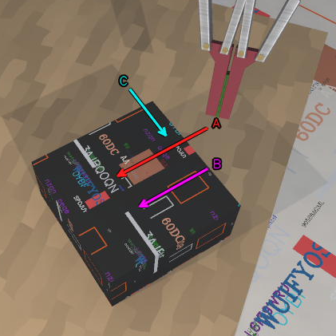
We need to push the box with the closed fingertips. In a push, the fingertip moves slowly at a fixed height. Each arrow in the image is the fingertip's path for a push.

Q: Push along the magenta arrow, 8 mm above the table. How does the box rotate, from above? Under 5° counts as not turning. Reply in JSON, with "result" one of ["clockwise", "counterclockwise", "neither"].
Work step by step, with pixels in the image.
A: The push goes from [206, 169] to [140, 206].
In the image, it goes mostly left.
The center of mass is at [133, 199]. Projected to the push's height, it's at [133, 210].
The push's line passes through the center of mass.
Pushing left, through the center of mass, slides it with almost no turn.
Answer: {"result": "neither"}
